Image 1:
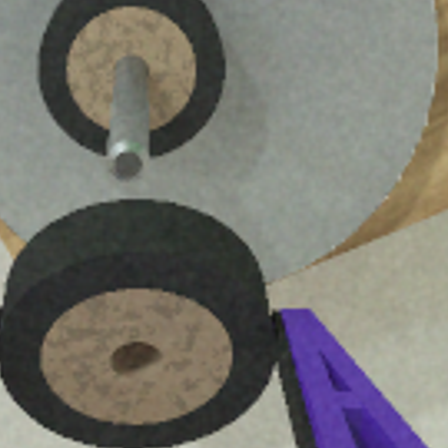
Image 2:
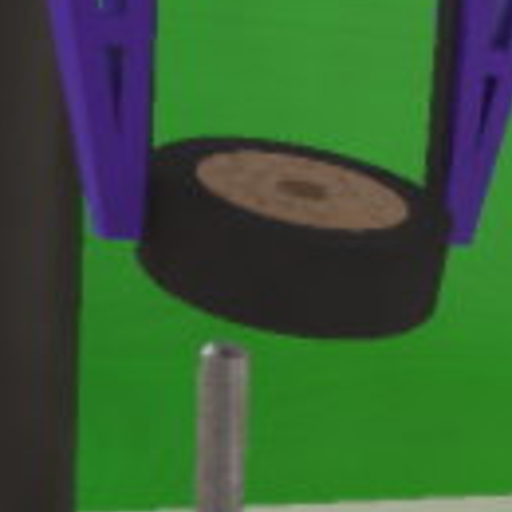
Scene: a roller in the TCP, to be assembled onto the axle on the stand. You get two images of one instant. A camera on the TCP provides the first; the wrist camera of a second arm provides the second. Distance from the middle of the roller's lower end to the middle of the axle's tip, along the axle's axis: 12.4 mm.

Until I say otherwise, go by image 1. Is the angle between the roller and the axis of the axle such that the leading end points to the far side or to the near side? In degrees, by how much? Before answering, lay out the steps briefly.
If it were straight, the roller would be seen about 29° from end-on
It's seen about 42° from end-on
Its tail end leans 42 - 29 = 13° to the far side, so its leading end points to the near side
So: Near side, 13°
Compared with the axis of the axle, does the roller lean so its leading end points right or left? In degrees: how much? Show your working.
Leading end at [135, 301]
10 mm back along its center line: [136, 348]
If it were straight, that would be at [134, 336]
The difference has a component of 2.1 px right
At about 7.07 px/mm, that's 2.1 / 7.07 = 0.3 mm
Its tail end leans asin(0.3 / 10) = 2° that way, so its leading end points left
So: Left, 2°
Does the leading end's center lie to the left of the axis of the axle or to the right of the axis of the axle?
Right
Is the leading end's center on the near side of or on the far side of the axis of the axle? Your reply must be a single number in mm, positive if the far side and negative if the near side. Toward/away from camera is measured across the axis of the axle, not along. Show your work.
Image 1: leading end at [135, 301], axle at [128, 164]
Image 2: leading end at [287, 280], axle at [225, 344]
Let g be the gap along the axis, d the offset away from image 1's camera, and s the offset to the right in image 1
s ≈ 1.5 mm
In image 1 it looks 20.5 mm out along the axis: 0.36 g + 0.93 d - 0.01 s = 20.5
In image 2 it looks 8.9 mm out along the axis: 0.98 g - 0.2 d + 0.07 s = 8.9
Solving: g = 12.5 mm, d = 17.2 mm
So: 17.2
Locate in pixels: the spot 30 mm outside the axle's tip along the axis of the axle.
[125, 249]
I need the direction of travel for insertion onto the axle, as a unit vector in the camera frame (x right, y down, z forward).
[0.01, -0.43, 0.90]
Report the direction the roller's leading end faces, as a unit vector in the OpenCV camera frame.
[-0.02, -0.62, 0.79]
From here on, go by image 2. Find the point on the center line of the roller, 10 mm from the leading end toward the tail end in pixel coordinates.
[300, 207]
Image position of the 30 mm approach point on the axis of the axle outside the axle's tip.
[235, 126]
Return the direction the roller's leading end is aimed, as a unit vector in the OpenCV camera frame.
[-0.24, 0.86, 0.44]
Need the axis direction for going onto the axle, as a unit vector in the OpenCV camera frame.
[-0.11, 0.95, 0.29]
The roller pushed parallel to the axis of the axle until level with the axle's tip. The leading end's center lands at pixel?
[282, 373]
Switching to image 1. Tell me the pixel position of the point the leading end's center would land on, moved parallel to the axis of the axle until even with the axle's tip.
[135, 263]
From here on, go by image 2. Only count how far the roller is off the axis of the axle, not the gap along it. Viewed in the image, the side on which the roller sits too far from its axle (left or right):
Right
